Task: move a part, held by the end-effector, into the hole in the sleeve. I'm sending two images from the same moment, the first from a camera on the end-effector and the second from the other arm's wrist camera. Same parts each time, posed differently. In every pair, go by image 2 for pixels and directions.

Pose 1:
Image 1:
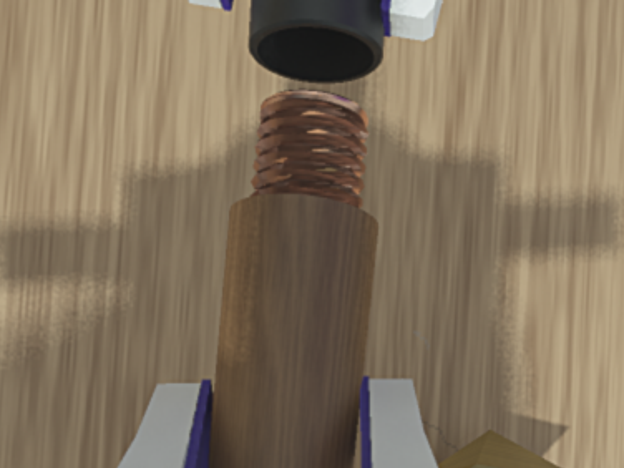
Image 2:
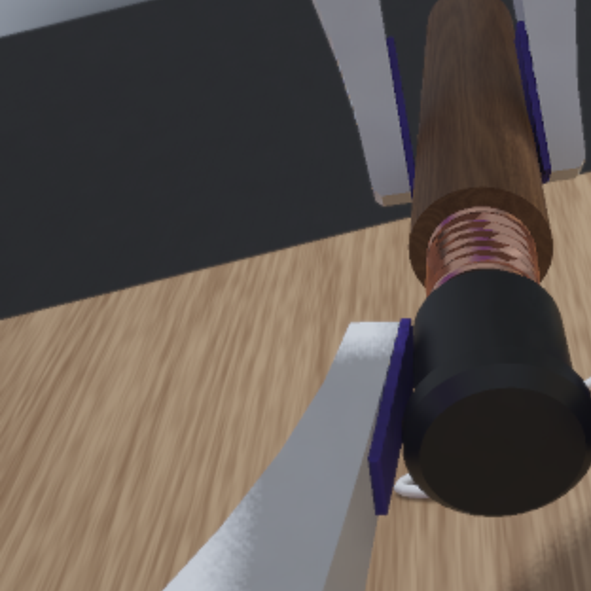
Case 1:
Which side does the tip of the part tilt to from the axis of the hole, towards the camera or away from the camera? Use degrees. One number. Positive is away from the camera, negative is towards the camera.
1

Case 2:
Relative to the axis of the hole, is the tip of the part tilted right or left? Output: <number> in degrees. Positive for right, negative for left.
-2

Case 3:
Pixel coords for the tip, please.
x=484, y=313

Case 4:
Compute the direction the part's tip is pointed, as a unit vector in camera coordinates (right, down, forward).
[0.11, 0.56, -0.82]

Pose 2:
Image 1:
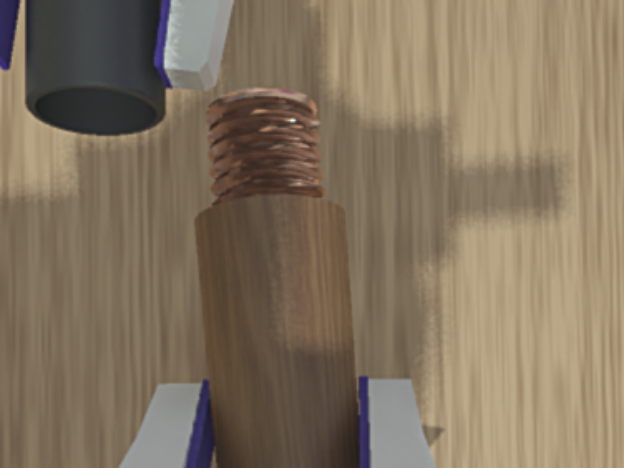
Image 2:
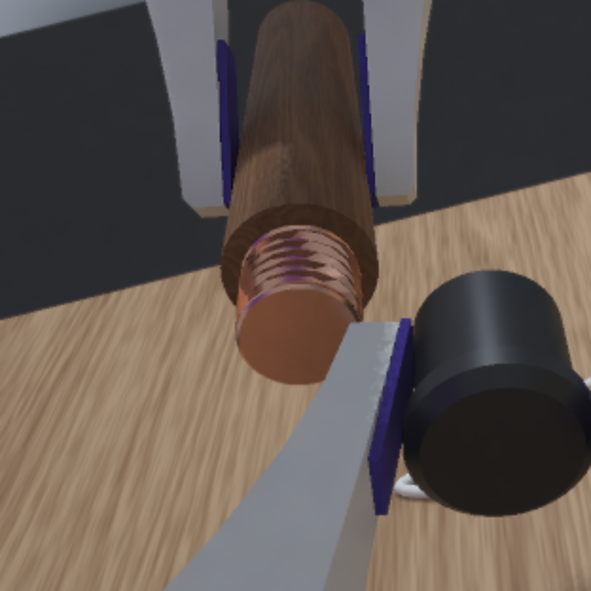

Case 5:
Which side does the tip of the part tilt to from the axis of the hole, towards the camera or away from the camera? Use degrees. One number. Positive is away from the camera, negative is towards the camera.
0

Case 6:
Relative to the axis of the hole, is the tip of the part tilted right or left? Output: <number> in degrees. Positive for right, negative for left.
3

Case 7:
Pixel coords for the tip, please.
x=300, y=337

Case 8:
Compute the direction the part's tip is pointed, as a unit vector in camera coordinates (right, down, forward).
[0.21, 0.53, -0.82]

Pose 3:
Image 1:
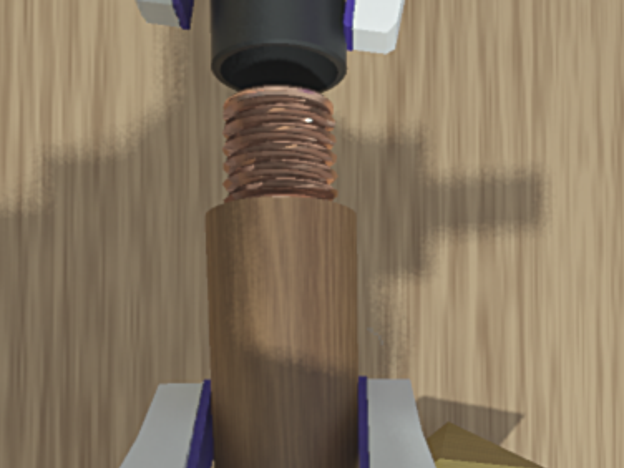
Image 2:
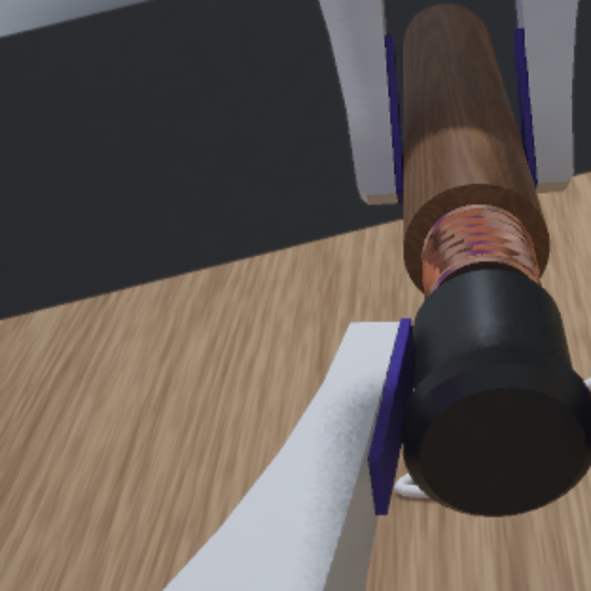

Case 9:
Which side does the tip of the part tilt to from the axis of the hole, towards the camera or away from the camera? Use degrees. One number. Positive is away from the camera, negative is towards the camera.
-2

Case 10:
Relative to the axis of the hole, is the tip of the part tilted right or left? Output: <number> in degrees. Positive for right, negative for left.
1

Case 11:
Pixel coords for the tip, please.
x=486, y=309

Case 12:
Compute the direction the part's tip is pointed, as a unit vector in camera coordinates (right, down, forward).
[0.16, 0.52, -0.84]
